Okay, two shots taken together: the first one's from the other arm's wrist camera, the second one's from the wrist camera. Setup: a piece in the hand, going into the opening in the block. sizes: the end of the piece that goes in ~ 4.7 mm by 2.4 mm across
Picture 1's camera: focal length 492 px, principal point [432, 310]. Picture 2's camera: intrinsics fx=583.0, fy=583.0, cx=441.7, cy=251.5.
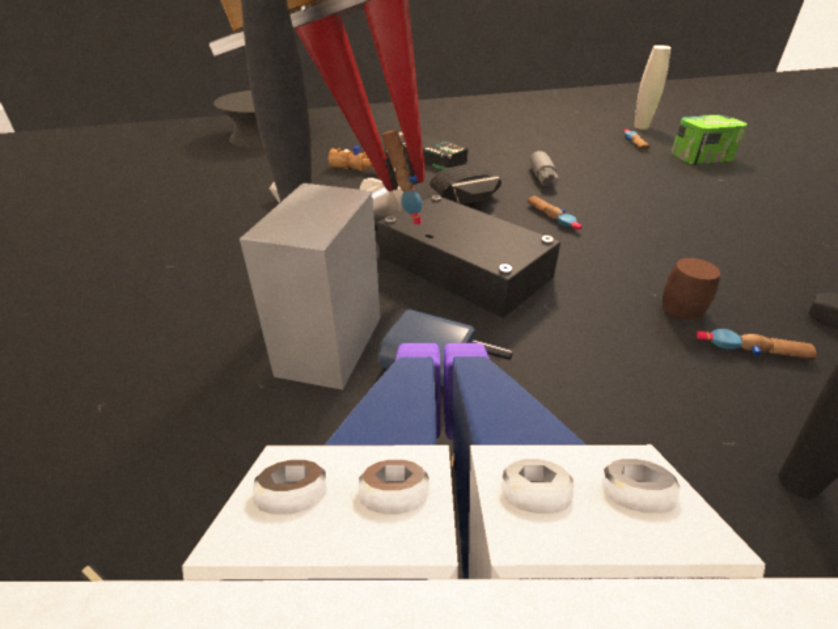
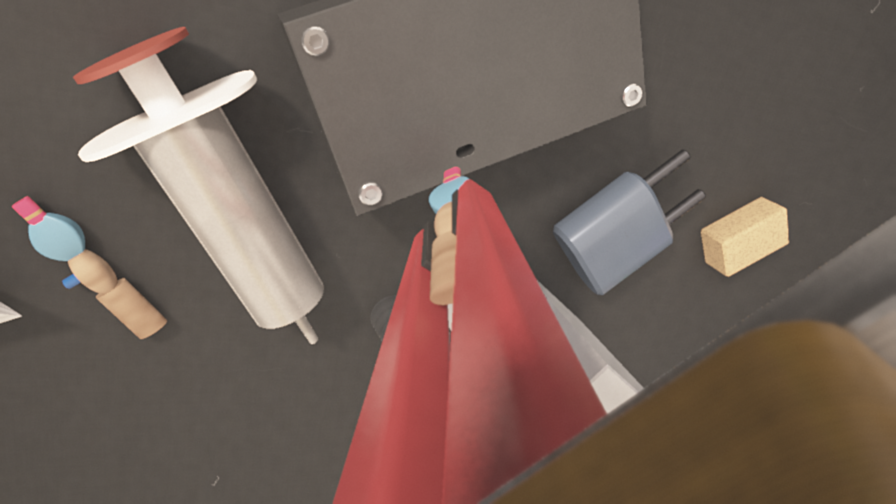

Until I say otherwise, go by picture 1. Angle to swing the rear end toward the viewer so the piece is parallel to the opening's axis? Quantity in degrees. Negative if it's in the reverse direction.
11

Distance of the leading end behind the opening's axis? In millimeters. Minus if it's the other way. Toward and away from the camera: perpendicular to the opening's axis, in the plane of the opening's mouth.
3

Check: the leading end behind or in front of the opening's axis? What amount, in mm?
3 mm behind

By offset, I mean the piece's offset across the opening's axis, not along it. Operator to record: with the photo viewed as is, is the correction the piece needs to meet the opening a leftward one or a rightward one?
Rightward

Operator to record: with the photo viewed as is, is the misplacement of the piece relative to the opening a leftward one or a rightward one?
Leftward

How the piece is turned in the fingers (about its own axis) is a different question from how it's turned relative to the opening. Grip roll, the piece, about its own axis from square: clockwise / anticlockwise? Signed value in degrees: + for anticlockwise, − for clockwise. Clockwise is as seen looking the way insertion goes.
-27

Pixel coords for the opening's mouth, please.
[429, 236]

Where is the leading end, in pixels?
[418, 223]

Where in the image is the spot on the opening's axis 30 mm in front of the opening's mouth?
[429, 184]

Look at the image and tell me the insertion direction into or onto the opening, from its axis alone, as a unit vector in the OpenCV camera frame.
[-0.02, 0.80, 0.60]

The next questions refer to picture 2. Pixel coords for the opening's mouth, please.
[465, 151]

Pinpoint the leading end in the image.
[452, 172]

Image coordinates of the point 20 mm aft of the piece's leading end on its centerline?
[452, 212]

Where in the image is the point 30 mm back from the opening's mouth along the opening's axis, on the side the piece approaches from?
[509, 189]

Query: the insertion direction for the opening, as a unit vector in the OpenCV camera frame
[-0.30, -0.44, 0.85]

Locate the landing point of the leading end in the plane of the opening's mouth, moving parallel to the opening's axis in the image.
[445, 165]

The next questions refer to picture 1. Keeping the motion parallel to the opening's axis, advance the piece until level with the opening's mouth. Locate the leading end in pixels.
[418, 233]

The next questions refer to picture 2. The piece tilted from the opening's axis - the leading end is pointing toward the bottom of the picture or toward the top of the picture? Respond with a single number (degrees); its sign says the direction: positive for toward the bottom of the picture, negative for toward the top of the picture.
-8
